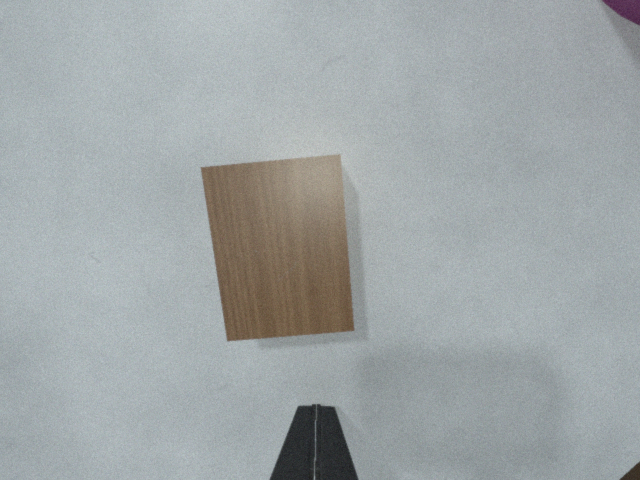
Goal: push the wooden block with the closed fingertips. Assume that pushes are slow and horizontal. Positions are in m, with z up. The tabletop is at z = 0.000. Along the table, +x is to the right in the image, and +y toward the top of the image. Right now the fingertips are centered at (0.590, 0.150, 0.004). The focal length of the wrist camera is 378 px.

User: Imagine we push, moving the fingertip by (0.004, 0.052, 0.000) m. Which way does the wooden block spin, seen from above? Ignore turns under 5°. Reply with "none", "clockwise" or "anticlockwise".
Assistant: anticlockwise

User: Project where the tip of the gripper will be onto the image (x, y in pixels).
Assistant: (328, 286)

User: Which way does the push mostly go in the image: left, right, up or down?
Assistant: up

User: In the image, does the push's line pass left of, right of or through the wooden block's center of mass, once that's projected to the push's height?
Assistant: Right of it
